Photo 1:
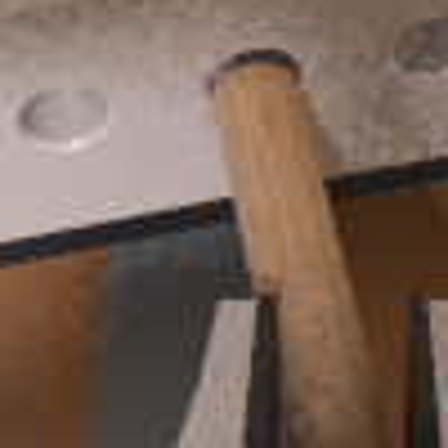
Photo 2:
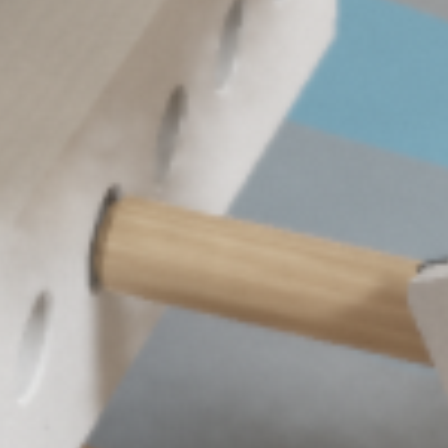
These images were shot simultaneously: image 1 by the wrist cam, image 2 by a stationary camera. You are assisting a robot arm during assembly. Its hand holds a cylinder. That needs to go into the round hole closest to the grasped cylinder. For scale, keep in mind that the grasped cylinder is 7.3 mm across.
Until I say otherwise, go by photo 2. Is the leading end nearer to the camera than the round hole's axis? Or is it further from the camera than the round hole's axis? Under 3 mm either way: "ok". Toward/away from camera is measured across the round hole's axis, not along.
ok
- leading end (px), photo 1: x=252, y=83
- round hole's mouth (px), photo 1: x=253, y=82
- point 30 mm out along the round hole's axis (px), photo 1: x=331, y=394
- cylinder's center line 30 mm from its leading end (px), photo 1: x=328, y=396
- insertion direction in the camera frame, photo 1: [-0.22, -0.85, 0.48]
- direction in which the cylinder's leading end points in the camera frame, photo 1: [-0.22, -0.85, 0.48]
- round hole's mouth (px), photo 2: x=105, y=239
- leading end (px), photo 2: x=106, y=240
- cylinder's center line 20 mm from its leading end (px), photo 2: x=373, y=301
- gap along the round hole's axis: 0.2 mm
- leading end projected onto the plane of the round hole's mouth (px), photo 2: x=104, y=239
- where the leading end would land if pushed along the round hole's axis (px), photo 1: x=251, y=82
